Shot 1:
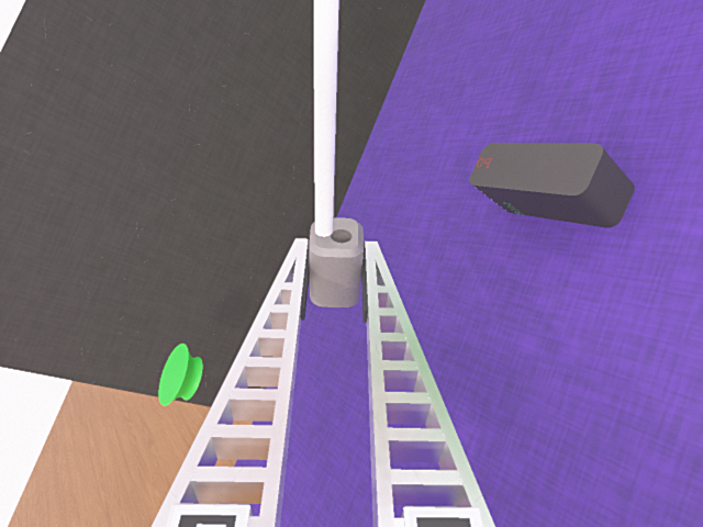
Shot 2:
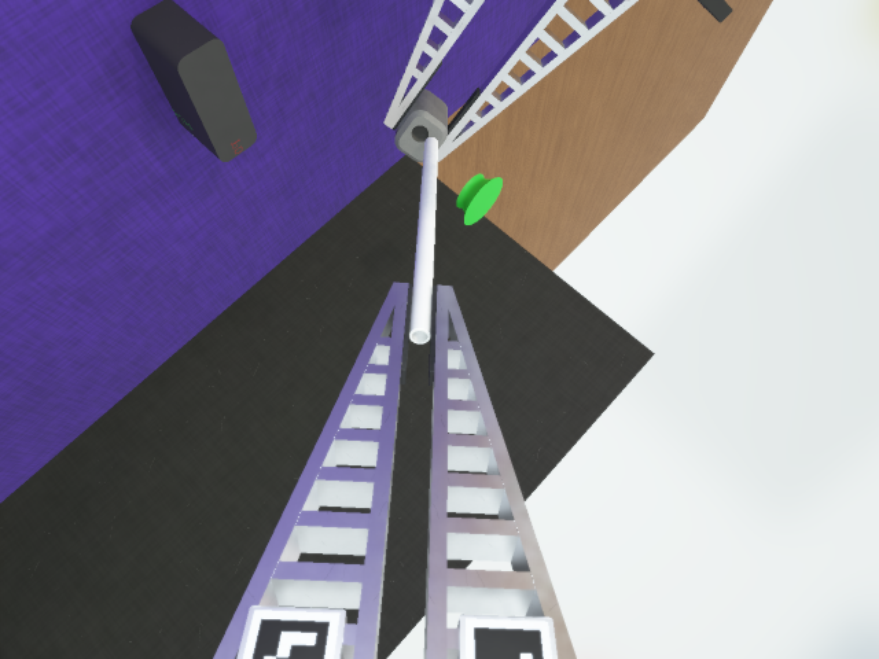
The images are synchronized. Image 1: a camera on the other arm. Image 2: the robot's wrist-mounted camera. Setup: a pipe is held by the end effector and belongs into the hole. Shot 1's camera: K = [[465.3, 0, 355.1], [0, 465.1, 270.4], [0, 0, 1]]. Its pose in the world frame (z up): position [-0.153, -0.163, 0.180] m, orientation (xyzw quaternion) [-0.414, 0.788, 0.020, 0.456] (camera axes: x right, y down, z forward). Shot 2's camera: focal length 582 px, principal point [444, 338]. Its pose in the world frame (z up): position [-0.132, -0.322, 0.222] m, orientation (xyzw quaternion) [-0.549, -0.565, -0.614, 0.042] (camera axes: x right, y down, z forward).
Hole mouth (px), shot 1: [341, 236]
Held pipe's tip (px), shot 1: [323, 230]
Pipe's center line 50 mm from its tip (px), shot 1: [325, 93]
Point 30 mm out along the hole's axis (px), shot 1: [344, 162]
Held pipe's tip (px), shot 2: [431, 143]
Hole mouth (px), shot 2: [420, 133]
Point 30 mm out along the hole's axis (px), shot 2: [417, 164]
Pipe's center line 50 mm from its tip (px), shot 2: [428, 198]
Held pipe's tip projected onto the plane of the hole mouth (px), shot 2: [431, 141]
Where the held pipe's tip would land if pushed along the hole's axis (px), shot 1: [323, 235]

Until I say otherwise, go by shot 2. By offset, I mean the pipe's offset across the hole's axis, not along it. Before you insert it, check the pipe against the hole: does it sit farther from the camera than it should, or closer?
Farther

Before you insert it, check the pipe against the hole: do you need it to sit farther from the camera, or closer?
Closer
